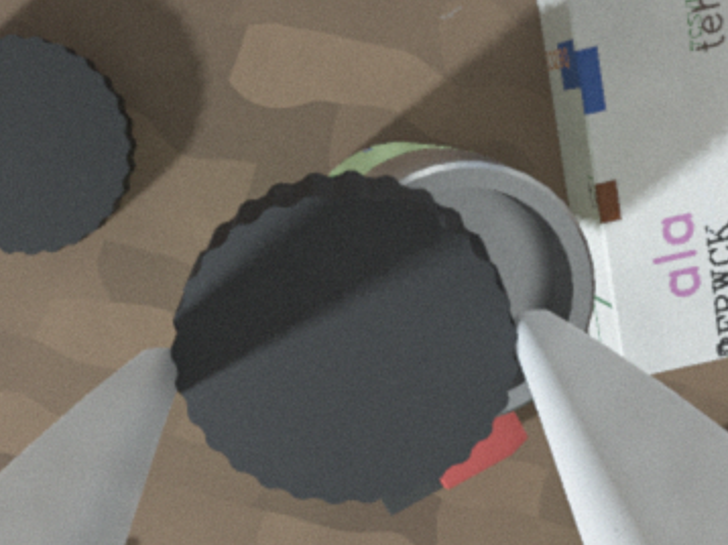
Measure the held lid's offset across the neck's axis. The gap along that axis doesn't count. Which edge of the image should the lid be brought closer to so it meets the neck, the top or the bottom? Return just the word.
top

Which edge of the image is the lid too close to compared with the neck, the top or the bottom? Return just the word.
bottom

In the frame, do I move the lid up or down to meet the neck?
up

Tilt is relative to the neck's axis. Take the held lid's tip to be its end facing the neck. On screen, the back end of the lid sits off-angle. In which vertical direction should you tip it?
Up

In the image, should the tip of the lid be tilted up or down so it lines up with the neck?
down

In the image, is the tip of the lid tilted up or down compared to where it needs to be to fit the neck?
up

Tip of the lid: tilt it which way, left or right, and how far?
4° to the left

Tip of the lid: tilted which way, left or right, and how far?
4° to the right

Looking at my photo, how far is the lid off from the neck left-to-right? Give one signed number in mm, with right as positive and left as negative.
-21 mm

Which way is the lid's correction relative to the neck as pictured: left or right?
Right

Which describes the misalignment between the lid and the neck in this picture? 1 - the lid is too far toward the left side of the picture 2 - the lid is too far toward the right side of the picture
1
